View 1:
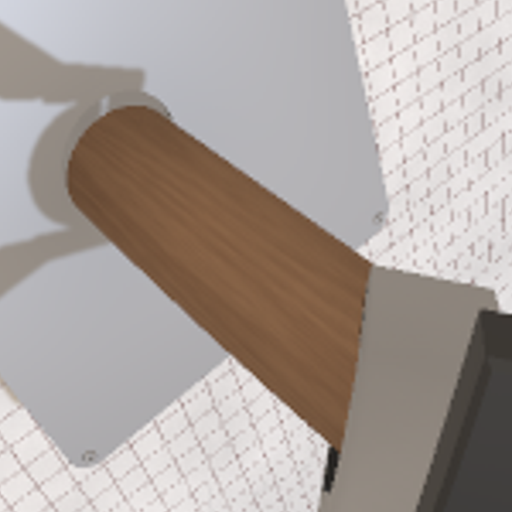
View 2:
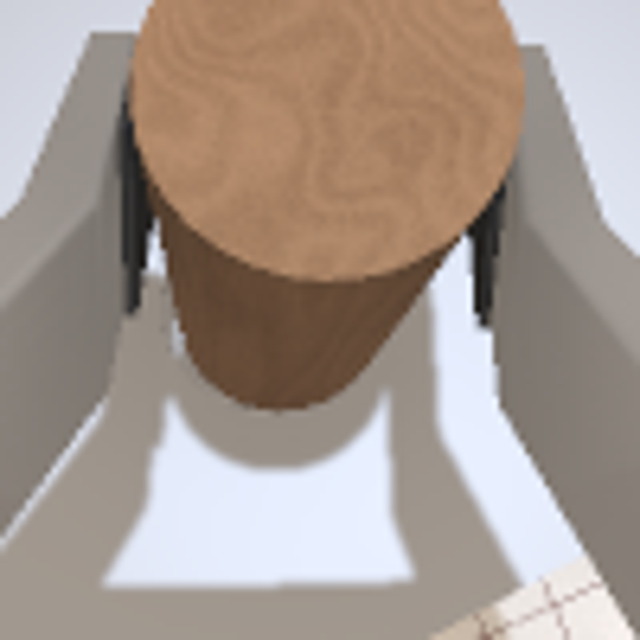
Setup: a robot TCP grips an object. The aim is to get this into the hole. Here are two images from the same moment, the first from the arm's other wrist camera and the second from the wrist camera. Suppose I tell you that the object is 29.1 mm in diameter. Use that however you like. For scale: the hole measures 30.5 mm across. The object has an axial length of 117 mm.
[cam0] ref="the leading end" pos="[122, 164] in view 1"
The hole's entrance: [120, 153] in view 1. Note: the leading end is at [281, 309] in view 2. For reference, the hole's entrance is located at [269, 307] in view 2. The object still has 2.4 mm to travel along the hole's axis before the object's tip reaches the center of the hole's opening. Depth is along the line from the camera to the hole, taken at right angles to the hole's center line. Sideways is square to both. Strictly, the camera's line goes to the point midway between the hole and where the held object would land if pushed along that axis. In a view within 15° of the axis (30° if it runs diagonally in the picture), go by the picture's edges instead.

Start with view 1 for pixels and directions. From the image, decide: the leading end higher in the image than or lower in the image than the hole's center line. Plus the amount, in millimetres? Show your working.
Leading end at [122, 164], hole at [120, 153]
Gap along the axis ≈ 2.4 mm
Pushed straight in, it lands at [117, 160]
Its miss has a component of 7.6 px down in the image
Scale that way ≈ 4.33 px/mm
Offset = 7.6 / 4.33 = 1.8 mm
Final answer: Lower, 1.8 mm

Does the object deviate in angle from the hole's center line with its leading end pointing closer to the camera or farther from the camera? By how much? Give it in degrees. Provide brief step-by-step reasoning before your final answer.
If it were straight, the object would be seen about 39° from end-on
It's seen about 40° from end-on
Its rear end leans 40 - 39 = 1° farther from the camera, so its leading end points closer to the camera
Final answer: Closer, 1 deg

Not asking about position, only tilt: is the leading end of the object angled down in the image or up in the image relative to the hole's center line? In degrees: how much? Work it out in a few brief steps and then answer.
Leading end at [122, 164]
50 mm back along its center line: [254, 273]
If it were straight, that would be at [256, 264]
The difference has a component of 8.4 px down in the image
At about 5.24 px/mm, that's 8.4 / 5.24 = 1.6 mm
Its rear end leans asin(1.6 / 50) = 2° that way, so its leading end points up in the image
Final answer: Up, 2 deg
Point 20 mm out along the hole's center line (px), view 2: [266, 285]
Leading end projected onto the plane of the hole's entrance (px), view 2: [281, 312]

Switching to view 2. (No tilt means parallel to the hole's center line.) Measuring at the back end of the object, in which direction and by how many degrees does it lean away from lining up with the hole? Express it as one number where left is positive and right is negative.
-2°

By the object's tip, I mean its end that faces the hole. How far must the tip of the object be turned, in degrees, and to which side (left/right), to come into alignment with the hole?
2 degrees, right
